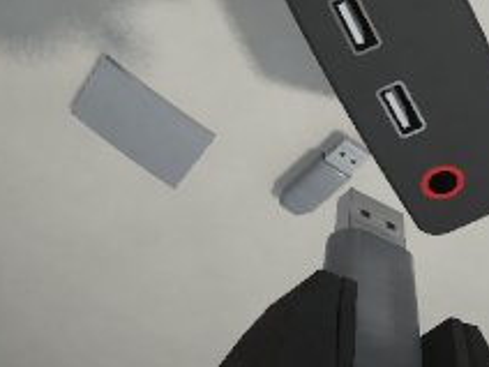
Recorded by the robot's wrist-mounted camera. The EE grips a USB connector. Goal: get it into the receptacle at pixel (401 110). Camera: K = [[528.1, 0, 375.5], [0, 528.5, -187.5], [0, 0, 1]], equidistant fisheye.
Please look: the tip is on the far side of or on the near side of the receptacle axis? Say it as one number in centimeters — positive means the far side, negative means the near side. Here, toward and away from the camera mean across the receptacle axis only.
0.89

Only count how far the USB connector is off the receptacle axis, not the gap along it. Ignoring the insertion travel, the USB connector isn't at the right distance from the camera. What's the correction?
Bring it closer to the camera.

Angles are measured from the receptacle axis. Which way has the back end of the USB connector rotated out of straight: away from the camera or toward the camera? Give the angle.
Away from the camera, 5°

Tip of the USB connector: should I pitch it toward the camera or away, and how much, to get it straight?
Away, 5°

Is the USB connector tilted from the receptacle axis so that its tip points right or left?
right

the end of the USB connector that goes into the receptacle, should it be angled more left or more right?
left

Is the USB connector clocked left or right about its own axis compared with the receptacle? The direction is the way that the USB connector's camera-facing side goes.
left

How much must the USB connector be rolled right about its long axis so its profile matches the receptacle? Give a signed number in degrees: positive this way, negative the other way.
28

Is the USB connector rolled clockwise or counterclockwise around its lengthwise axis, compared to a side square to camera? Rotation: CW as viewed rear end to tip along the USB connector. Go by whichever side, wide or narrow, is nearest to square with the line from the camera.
clockwise

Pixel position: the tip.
(370, 206)

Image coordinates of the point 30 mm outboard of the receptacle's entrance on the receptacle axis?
(420, 184)

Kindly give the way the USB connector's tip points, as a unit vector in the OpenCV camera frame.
[0.00, 0.00, 1.00]

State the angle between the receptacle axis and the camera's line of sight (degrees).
27°

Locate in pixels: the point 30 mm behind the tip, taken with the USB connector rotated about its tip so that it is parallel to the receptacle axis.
(382, 320)
